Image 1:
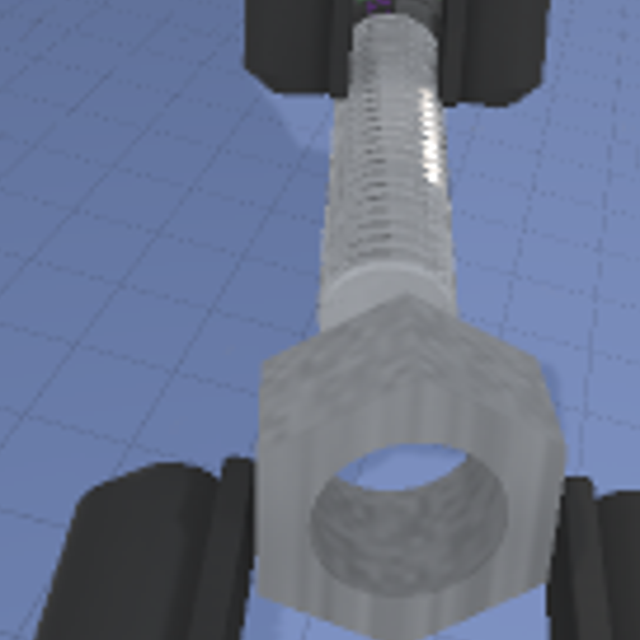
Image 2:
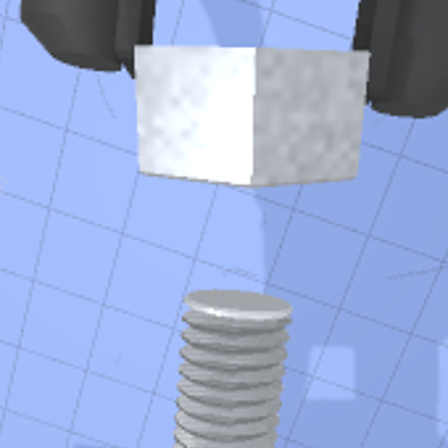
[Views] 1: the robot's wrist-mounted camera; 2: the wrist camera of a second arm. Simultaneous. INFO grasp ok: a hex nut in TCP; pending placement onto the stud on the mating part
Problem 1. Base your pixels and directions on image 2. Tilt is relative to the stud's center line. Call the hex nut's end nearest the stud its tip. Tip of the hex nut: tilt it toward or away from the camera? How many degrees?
Toward, 9°

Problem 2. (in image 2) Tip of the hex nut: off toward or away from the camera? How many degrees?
Away, 9°

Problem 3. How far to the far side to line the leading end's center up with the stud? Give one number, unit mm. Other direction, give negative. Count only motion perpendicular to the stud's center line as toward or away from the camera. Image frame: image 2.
1.8

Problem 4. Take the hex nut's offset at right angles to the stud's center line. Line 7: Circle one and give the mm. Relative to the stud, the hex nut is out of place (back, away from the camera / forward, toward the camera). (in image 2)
Forward, toward the camera, 1.8 mm

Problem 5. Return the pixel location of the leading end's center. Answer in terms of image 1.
[396, 421]

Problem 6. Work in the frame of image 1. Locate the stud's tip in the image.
[387, 319]

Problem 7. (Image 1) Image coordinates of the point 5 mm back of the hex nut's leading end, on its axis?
[404, 478]

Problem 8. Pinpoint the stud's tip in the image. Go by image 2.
[238, 299]

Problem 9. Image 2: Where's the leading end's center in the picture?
[246, 168]

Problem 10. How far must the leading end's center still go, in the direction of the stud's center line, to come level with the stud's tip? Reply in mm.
11.0 mm

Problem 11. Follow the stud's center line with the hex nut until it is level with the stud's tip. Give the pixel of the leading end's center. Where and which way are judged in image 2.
[233, 303]

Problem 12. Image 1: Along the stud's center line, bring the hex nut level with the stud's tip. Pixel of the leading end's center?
[396, 300]
